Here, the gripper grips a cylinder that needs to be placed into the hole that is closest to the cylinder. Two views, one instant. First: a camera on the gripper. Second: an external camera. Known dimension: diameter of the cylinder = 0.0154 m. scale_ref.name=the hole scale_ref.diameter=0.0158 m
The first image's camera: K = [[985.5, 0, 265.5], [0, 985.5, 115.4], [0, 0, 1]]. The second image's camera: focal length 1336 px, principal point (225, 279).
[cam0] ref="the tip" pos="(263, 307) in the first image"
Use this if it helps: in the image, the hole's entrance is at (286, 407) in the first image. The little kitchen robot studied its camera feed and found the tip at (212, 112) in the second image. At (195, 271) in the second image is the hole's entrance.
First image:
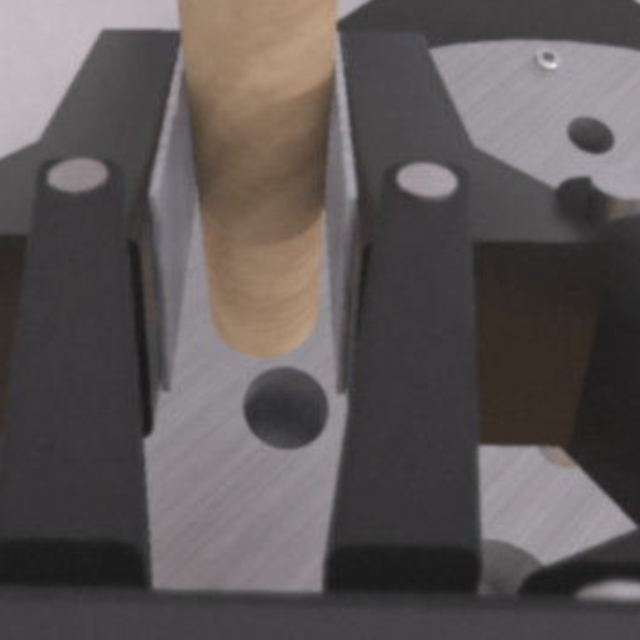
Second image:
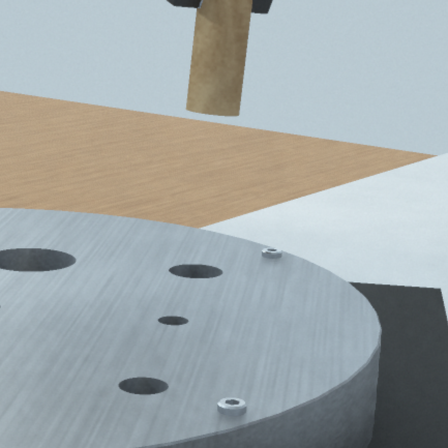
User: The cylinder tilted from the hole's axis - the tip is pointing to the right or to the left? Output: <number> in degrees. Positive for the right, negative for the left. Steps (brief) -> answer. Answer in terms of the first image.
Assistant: Tip at (263, 307)
50 mm back along its center line: (258, 72)
If it were straight, that would be at (298, 76)
The difference has a component of 39.9 px to the left
At about 9.58 px/mm, that's 39.9 / 9.58 = 4.2 mm
Its top leans asin(4.2 / 50) = 5° that way, so its tip points to the right
So: 5

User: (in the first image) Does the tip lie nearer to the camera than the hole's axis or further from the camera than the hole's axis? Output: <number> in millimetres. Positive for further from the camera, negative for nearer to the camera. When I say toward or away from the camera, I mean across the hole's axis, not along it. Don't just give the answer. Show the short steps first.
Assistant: The first image: tip at (263, 307), hole at (286, 407)
The second image: tip at (212, 112), hole at (195, 271)
Let g be the gap along the axis, d the offset away from the first image's camera, and s the offset to the right in the first image
s ≈ -6.6 mm
In the first image it looks 12.5 mm out along the axis: 0.4 g + 0.92 d + 0.04 s = 12.5
In the second image it looks 45.7 mm out along the axis: 0.96 g - 0.23 d - 0.13 s = 45.7
Solving: g = 45.3 mm, d = -5.8 mm
So: -5.8

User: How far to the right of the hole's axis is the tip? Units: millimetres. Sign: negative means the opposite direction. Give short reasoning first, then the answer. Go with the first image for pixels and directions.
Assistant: Tip at (263, 307), hole at (286, 407)
Gap along the axis ≈ 45.1 mm
Pushed straight in, it lands at (244, 429)
Its miss has a component of 36.5 px to the left
Scale that way ≈ 5.56 px/mm
Offset = 36.5 / 5.56 = 6.6 mm
So: -6.6
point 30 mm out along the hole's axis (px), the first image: (303, 330)
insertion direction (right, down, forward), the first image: [-0.08, 0.63, 0.77]
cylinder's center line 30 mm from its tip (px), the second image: (224, 6)
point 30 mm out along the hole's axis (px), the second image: (200, 169)
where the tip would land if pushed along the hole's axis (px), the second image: (205, 264)

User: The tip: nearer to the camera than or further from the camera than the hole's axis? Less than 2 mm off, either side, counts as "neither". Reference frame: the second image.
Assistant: further
